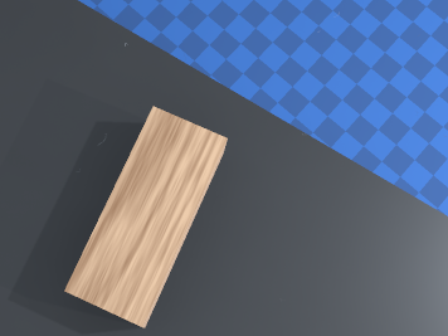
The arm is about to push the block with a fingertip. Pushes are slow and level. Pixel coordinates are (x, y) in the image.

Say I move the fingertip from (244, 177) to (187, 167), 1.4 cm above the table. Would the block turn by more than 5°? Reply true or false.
true
